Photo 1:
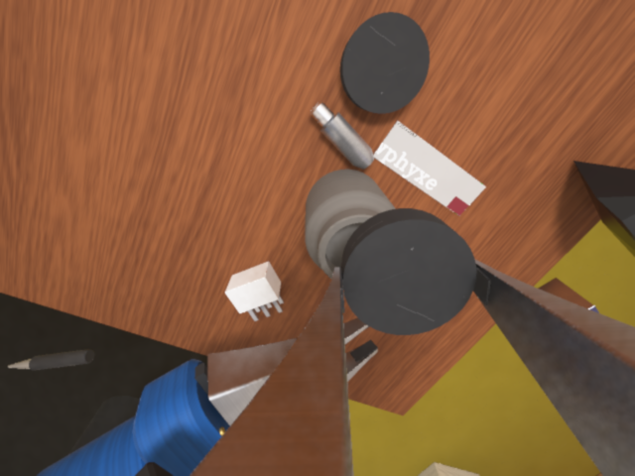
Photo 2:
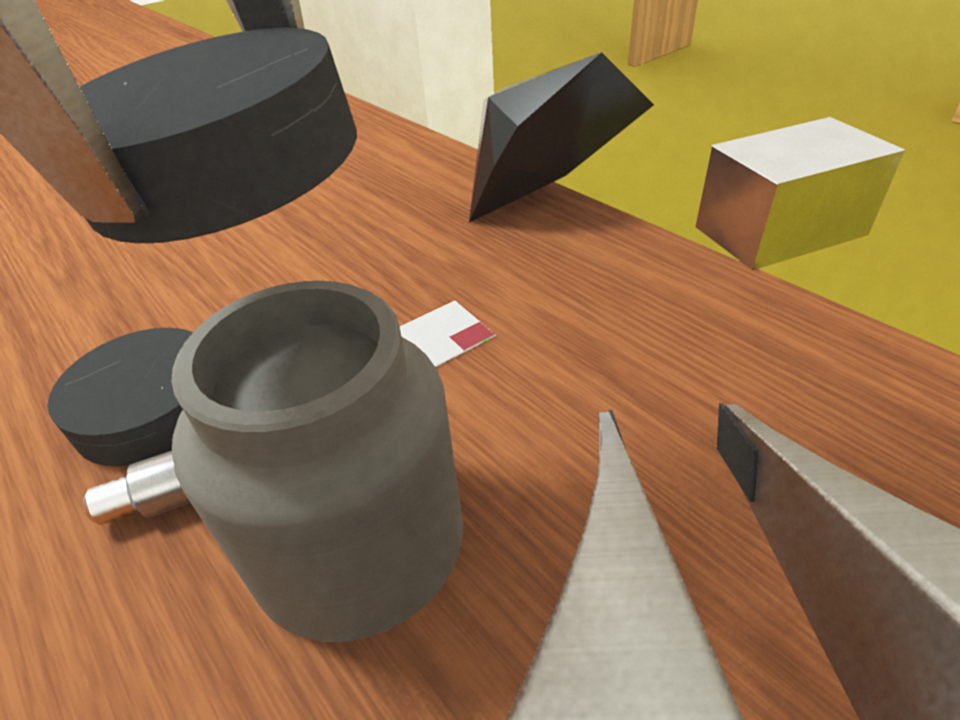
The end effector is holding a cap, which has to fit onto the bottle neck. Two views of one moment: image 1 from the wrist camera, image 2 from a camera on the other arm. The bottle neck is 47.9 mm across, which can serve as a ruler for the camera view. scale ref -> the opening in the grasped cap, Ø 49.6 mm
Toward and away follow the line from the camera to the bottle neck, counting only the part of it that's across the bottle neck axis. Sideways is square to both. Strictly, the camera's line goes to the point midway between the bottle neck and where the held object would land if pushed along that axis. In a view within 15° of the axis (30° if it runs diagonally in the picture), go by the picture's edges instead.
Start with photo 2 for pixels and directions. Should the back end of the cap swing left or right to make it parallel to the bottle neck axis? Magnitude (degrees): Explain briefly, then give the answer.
Leading end at x=226, y=166
10 mm back along its center line: x=201, y=116
If it were straight, that would be at x=208, y=115
The difference has a component of 6.8 px left
At about 5.67 px/mm, that's 6.8 / 5.67 = 1.2 mm
Its back end leans asin(1.2 / 10) = 7° that way, so its leading end points right
=> 7° right

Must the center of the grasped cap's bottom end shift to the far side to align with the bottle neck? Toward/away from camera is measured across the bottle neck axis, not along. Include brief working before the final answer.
Photo 2: leading end at x=226, y=166, bottle neck at x=287, y=343
Photo 1: leading end at x=399, y=264, bottle neck at x=359, y=253
Let g be the gap along the axis, d the offset away from photo 2's camera, and s the offset to the right in photo 2
s ≈ 0.4 mm
In photo 2 it looks 36.8 mm out along the axis: 0.79 g + 0.61 d = 36.8
In photo 1 it looks 16.1 mm across the axis (right is positive): 0.88 d + 0.47 s = 16.1
Solving: g = 32.6 mm, d = 18.1 mm
=> No
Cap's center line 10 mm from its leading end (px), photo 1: x=404, y=274
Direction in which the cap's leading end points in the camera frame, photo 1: [0.04, -0.36, 0.93]
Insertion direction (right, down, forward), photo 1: [-0.03, -0.45, 0.89]
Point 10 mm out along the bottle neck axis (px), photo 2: x=274, y=306
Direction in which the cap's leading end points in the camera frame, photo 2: [0.17, 0.71, 0.69]
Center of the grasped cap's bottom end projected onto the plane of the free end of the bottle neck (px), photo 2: x=273, y=298
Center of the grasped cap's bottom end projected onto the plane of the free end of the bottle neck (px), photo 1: x=382, y=233
